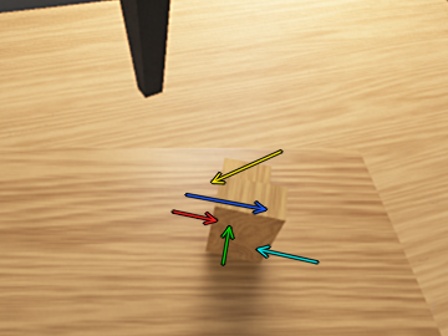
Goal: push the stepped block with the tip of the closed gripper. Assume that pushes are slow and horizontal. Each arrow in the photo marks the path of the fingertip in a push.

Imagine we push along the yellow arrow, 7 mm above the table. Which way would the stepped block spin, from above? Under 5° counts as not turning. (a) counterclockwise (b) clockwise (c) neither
a
